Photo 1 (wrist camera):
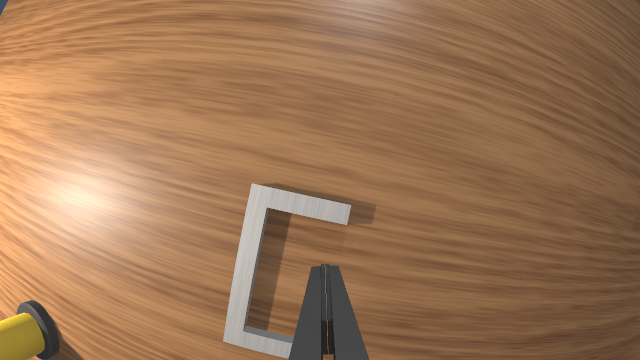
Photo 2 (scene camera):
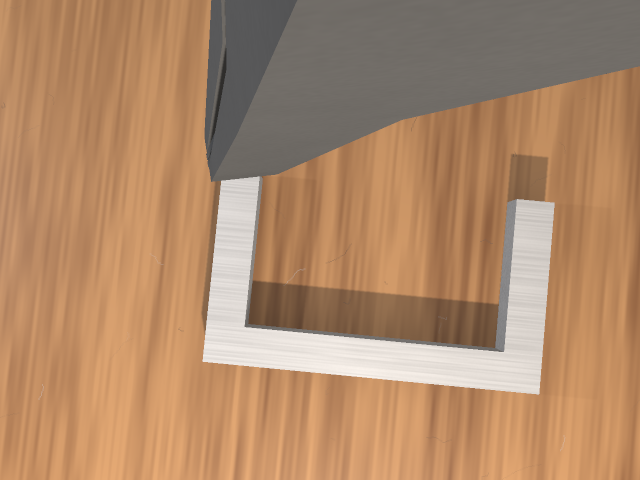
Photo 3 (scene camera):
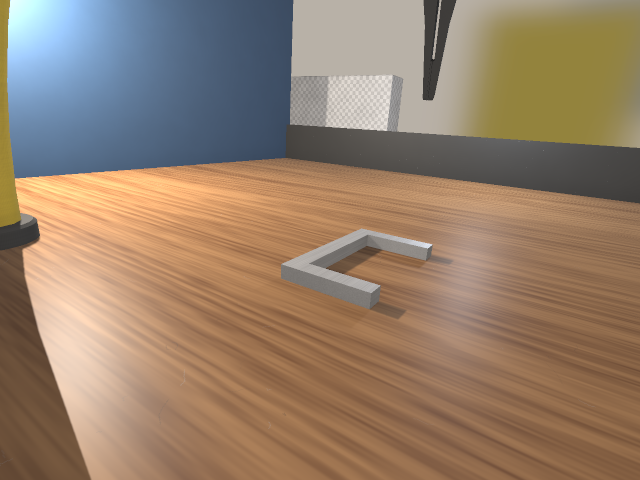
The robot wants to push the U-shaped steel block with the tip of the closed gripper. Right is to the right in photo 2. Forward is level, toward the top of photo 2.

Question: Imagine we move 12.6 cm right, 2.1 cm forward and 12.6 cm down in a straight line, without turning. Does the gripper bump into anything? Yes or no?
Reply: No
